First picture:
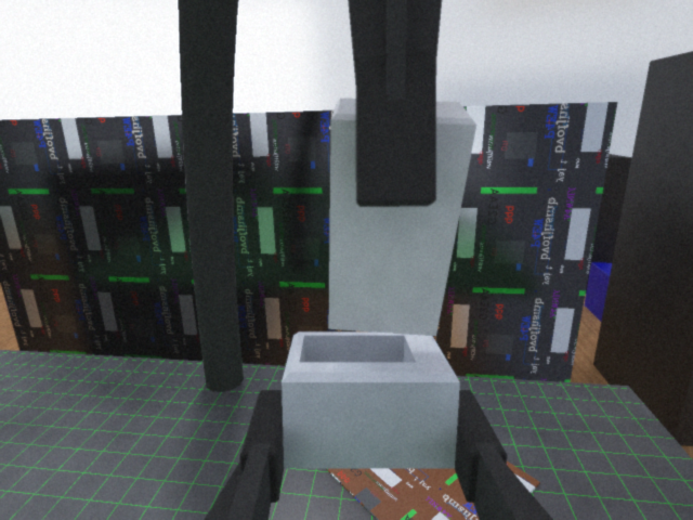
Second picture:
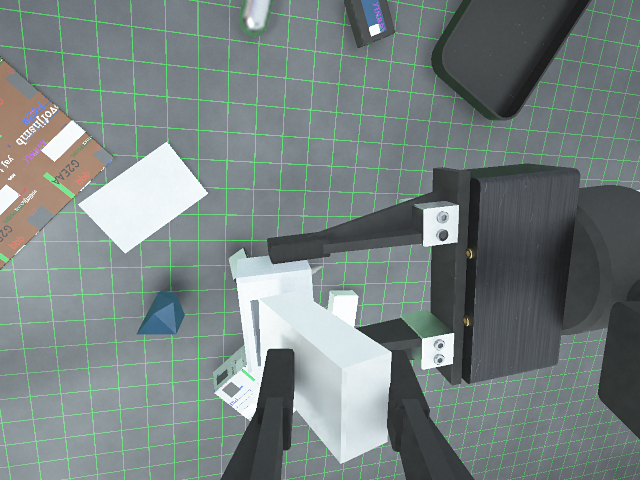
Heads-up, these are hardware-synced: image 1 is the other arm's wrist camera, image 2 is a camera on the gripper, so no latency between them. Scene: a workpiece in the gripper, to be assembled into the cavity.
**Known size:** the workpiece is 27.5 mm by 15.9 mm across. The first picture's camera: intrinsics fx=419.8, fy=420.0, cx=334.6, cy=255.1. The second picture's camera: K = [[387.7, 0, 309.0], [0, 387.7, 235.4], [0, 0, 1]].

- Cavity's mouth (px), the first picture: (355, 347)
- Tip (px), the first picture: (381, 315)
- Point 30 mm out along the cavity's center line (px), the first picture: (356, 242)
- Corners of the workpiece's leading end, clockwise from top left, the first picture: (336, 296), (425, 301), (431, 335), (332, 329)
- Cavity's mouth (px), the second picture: (276, 331)
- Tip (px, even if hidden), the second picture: (278, 327)
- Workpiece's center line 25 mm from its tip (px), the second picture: (311, 357)
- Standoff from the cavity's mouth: 0.0098 m
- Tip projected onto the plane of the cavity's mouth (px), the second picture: (276, 315)
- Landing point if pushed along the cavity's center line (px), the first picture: (380, 348)
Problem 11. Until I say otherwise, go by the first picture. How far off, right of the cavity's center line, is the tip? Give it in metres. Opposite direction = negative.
0.0069
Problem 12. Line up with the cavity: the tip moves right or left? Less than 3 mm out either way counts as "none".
Left
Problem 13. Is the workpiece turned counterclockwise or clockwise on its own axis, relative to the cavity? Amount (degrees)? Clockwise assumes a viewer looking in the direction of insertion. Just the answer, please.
4° clockwise
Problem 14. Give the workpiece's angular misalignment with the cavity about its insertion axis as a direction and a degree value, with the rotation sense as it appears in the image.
clockwise 4 deg
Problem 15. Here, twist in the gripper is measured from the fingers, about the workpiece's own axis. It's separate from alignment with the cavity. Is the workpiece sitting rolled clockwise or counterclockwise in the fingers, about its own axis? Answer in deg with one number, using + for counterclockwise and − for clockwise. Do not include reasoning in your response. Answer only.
1
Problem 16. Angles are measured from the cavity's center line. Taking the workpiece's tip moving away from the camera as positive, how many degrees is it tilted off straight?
21°
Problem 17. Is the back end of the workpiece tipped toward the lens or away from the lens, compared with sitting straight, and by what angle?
Toward the lens, 21°
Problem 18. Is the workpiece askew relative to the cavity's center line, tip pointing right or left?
Left
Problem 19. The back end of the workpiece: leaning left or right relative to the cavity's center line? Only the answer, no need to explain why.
Right
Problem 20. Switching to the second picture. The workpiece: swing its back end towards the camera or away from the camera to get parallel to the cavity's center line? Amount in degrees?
0°
